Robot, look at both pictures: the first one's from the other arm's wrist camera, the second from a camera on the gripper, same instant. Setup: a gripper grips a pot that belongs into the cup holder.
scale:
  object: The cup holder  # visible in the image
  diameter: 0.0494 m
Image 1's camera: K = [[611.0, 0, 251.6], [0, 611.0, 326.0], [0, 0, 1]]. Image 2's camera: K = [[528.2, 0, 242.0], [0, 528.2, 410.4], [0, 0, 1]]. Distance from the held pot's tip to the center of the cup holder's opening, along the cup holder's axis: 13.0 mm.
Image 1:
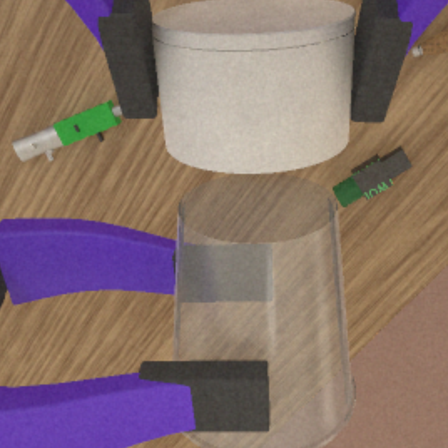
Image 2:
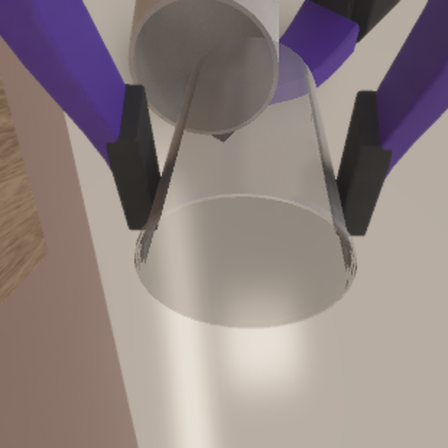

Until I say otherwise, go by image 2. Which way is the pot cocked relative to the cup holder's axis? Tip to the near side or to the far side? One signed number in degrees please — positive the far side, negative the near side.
+1
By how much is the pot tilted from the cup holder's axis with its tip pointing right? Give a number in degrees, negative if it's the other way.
0
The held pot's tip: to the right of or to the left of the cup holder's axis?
right
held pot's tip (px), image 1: (257, 204)
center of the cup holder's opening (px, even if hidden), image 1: (256, 137)
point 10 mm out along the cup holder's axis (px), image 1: (258, 170)
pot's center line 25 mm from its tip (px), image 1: (259, 279)
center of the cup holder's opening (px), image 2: (204, 72)
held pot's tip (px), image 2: (251, 102)
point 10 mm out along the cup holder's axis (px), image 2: (202, 93)
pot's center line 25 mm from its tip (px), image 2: (249, 157)
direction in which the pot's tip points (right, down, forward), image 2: [0.03, -0.94, 0.35]
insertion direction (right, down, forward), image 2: [0.03, -0.94, 0.34]
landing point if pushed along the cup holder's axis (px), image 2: (252, 75)
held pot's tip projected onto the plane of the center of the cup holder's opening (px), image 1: (255, 159)
